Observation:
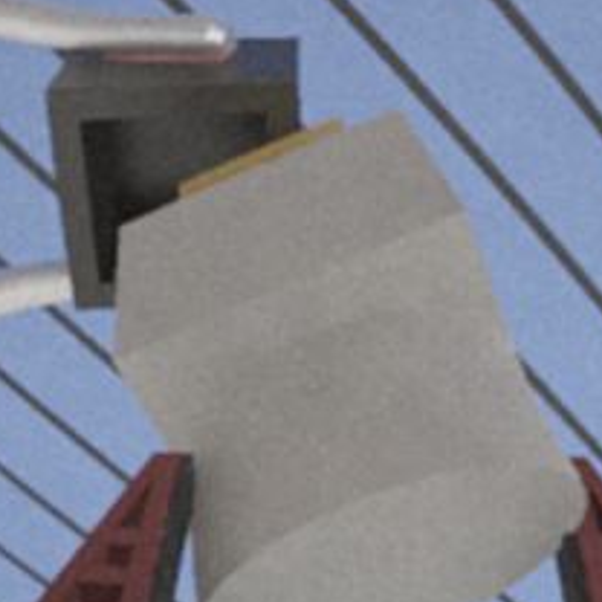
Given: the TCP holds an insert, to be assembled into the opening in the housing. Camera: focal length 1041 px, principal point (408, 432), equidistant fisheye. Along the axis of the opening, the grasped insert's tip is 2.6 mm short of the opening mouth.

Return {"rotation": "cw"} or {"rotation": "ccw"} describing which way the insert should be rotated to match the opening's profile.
{"rotation": "cw"}
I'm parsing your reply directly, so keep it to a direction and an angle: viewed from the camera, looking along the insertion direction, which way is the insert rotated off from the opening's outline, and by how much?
counterclockwise 21°
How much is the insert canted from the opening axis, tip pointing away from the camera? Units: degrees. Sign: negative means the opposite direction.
1
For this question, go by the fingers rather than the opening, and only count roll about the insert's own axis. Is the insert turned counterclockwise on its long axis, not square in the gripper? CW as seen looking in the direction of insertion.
Yes
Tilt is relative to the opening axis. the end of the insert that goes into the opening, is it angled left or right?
left
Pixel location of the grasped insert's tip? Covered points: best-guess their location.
(286, 204)
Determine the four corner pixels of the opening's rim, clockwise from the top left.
(79, 120), (266, 111), (272, 277), (99, 284)
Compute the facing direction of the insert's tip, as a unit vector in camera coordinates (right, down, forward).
[-0.21, -0.59, 0.78]
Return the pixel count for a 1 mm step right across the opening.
6.9
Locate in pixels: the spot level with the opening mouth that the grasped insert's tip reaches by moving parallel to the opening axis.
(286, 197)
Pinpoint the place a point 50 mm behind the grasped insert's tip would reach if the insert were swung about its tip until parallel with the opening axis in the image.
(284, 408)
